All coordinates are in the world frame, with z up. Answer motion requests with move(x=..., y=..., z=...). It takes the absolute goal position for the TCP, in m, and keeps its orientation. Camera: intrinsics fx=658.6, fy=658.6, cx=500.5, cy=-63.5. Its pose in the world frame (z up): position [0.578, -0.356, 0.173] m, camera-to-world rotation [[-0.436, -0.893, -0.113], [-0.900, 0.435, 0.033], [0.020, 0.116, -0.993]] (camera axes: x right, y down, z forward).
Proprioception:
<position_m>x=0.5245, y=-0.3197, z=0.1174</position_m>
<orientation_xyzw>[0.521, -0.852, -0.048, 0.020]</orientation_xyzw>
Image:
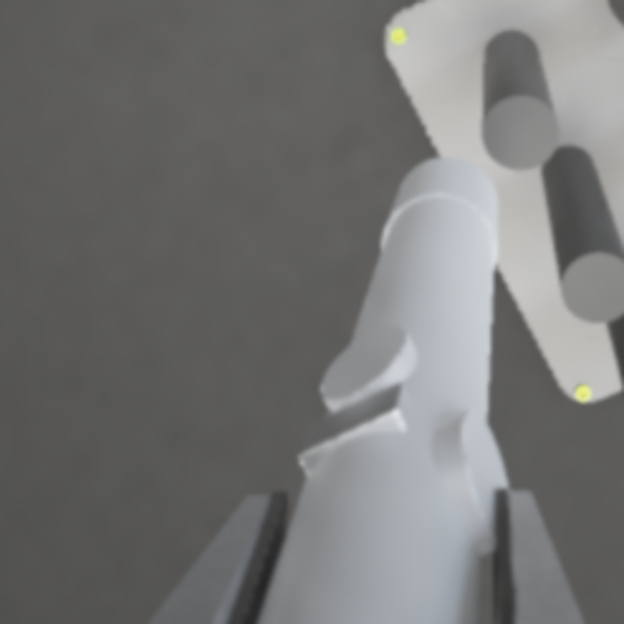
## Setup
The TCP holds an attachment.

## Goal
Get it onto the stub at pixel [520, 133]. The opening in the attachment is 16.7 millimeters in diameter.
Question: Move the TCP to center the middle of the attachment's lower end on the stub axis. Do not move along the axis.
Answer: move(x=0.5307, y=-0.3388, z=0.1174)
